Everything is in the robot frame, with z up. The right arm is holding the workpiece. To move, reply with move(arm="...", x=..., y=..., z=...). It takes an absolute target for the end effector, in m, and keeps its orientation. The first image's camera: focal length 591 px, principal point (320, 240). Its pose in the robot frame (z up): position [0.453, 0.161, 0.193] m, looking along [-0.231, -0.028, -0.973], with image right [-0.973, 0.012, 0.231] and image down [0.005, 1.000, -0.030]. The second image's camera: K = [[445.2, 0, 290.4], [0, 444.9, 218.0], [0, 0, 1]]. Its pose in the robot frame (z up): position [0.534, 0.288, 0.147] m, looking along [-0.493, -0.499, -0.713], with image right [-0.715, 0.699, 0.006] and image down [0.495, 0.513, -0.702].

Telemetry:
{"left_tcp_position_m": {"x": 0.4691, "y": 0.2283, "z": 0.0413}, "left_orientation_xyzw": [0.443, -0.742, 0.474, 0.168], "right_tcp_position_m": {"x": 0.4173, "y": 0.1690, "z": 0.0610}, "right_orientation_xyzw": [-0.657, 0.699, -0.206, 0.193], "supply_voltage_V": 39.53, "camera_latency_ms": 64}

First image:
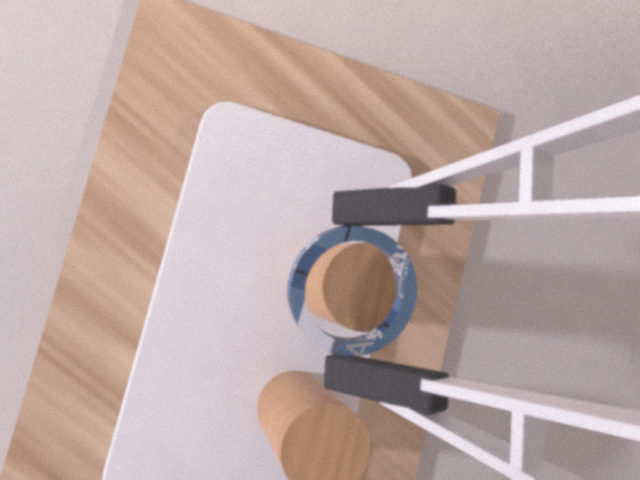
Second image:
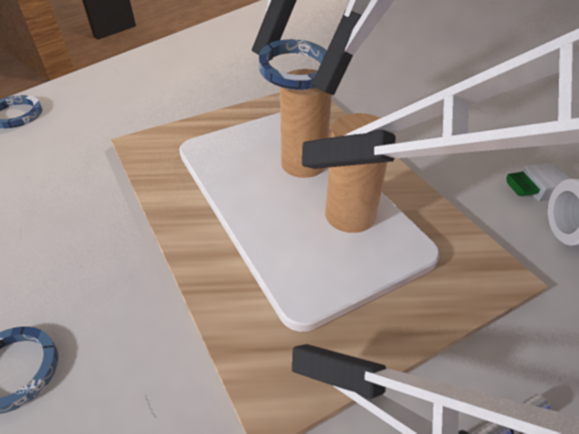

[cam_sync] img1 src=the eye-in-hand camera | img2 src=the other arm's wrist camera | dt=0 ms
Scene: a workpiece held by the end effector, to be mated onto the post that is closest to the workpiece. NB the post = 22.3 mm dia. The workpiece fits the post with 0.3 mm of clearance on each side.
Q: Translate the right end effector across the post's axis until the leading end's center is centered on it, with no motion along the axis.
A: move(arm="right", x=0.4108, y=0.1692, z=0.0610)

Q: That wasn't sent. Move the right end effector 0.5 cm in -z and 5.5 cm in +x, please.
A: move(arm="right", x=0.4723, y=0.1690, z=0.0560)
